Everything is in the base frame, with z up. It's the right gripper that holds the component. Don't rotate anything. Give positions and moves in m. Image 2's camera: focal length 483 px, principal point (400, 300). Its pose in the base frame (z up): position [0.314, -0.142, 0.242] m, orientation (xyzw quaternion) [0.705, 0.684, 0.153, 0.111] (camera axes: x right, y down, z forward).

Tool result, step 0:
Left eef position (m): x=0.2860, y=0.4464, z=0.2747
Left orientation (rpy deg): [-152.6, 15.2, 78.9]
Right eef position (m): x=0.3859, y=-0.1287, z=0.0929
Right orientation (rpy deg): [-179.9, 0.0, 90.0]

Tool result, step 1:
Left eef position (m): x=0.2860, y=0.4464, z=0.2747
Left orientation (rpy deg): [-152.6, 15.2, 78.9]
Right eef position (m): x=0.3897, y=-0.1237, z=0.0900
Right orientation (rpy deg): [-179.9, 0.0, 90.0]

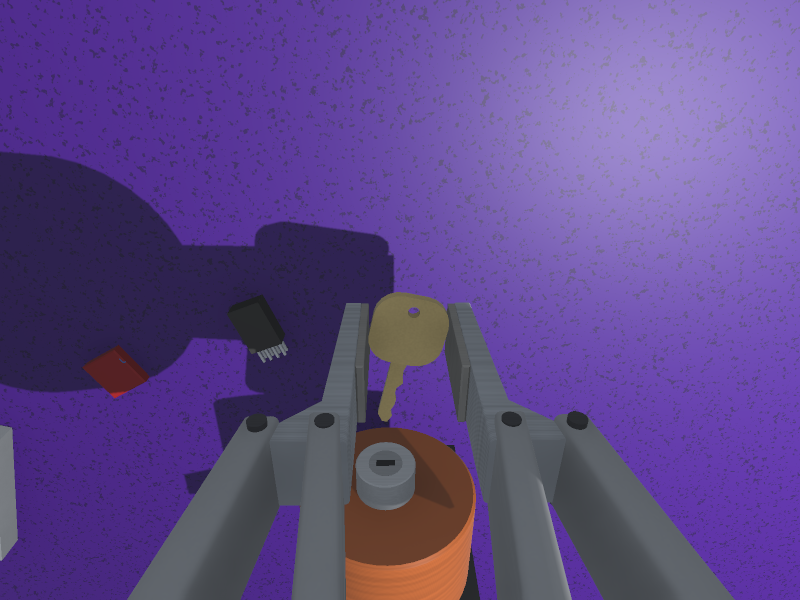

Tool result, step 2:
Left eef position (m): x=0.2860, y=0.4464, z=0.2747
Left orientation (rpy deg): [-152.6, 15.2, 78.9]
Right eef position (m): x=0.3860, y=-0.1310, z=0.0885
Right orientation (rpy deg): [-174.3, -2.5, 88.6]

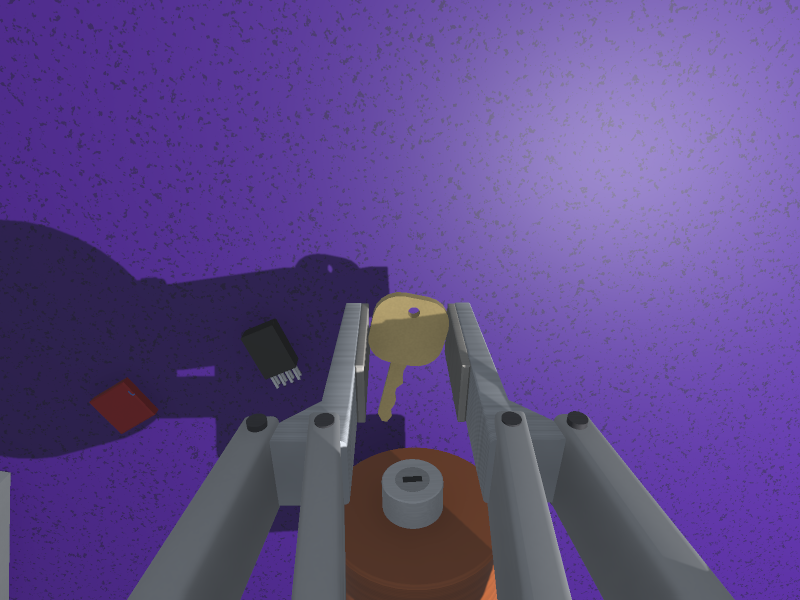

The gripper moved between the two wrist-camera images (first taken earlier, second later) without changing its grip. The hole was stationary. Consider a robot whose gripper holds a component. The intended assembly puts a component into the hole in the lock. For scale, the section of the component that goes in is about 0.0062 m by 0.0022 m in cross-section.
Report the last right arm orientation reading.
[-174.3, -2.5, 88.6]
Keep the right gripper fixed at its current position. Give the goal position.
x=0.3860, y=-0.1310, z=0.0885
